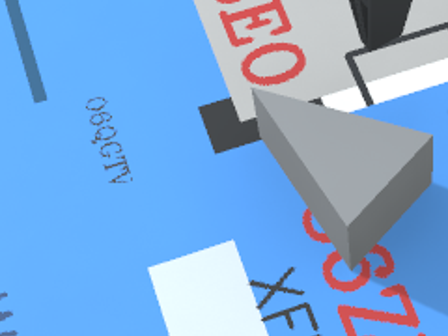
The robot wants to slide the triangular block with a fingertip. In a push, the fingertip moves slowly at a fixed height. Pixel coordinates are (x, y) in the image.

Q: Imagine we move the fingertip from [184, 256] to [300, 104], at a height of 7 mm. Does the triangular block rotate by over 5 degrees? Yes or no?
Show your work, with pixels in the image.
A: In the image, it goes mostly up.
The center of mass is at [345, 172]. Projected to the push's height, it's at [346, 182].
The push's line passes left of the center of mass.
Pushing up, left of the center of mass, turns it clockwise.
Answer: Yes
